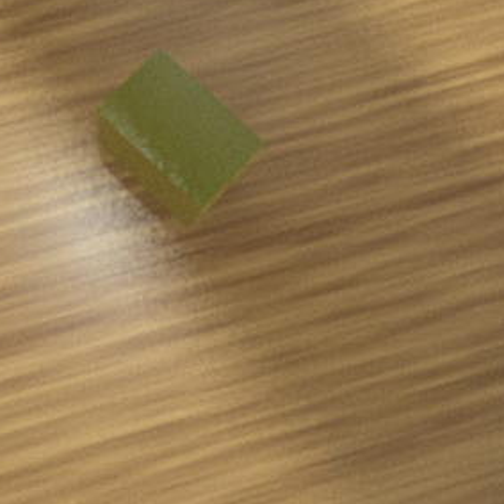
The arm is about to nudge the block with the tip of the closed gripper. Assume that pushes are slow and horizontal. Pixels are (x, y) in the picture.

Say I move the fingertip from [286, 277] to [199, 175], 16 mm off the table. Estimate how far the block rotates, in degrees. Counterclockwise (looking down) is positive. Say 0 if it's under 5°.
0
